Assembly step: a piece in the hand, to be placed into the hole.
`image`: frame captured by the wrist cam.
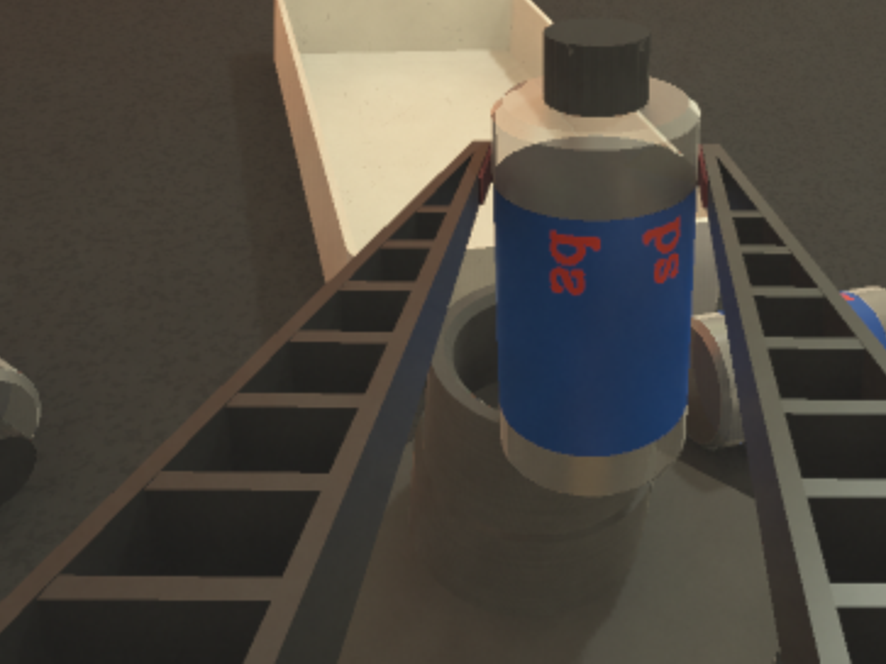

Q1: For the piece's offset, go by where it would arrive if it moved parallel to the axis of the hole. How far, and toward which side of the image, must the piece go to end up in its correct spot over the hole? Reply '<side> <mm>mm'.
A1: left 11.7mm
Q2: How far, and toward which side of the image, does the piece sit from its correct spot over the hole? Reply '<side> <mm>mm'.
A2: right 11.7mm
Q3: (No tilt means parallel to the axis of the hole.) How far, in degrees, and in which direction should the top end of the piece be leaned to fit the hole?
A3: 7° to the right
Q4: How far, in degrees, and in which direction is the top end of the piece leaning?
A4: 7° to the left
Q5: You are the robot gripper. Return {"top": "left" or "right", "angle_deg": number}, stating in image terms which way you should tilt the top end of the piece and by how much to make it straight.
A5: {"top": "right", "angle_deg": 7}
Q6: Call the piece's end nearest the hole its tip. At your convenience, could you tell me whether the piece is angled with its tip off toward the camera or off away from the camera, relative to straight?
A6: Toward
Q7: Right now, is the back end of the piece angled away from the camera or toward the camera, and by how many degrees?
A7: Away from the camera, 3 degrees
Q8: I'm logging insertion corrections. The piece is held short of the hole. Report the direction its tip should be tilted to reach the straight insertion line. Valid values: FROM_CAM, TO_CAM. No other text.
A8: FROM_CAM
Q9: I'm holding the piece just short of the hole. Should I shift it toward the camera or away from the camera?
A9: I should shift it away from the camera.
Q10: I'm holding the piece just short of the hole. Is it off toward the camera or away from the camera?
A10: It's off toward the camera.
